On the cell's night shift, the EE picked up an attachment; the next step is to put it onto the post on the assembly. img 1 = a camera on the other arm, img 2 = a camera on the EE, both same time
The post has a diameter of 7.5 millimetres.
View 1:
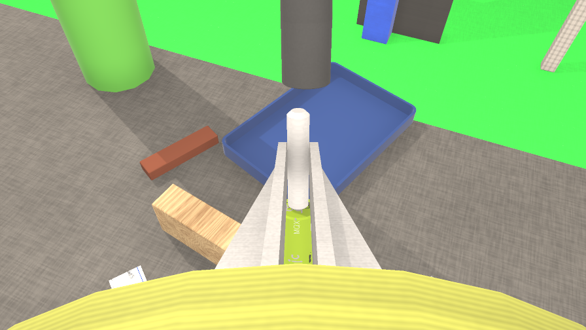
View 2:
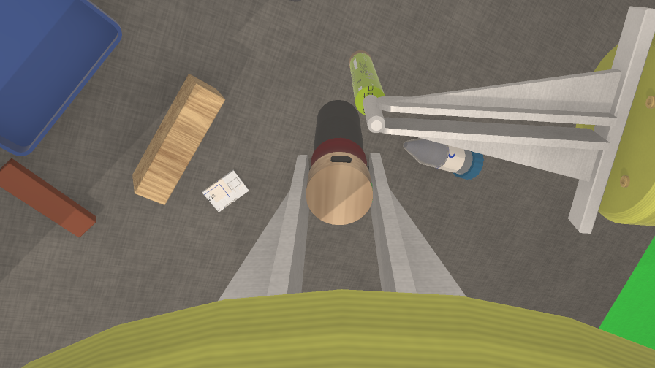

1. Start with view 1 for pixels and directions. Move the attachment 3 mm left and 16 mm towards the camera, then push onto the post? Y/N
Yes. It's already straight, so go ahead.
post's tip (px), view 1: (298, 110)
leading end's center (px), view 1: (306, 82)
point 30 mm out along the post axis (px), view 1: (298, 13)
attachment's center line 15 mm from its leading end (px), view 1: (306, 38)
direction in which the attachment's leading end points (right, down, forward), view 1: [0.00, 0.89, 0.46]
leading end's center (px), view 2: (338, 120)
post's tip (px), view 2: (376, 125)
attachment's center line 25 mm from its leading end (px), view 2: (338, 142)
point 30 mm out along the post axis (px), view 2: (383, 151)
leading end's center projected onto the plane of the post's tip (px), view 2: (338, 117)
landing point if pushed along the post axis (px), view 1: (306, 94)
